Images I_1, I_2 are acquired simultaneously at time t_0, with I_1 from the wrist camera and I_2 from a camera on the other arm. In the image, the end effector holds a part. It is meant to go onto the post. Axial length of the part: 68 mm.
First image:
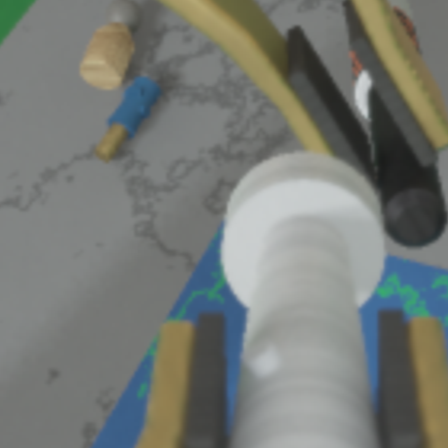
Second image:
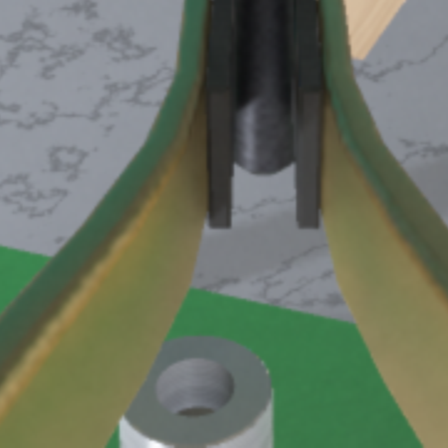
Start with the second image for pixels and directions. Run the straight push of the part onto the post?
No. Shift the part 8.8 mm to the right and 15.9 mm away from the viewer. Then guide it straight on.
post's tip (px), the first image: (416, 224)
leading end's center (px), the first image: (303, 223)
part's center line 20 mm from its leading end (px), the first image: (303, 300)
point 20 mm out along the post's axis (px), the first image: (429, 295)
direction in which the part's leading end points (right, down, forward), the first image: [0.00, -0.35, 0.94]
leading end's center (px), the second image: (195, 386)
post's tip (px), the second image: (264, 163)
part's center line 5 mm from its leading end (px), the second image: (196, 420)
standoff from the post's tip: 20.3 mm
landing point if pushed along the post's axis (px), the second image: (191, 244)
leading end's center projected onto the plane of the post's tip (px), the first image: (301, 156)
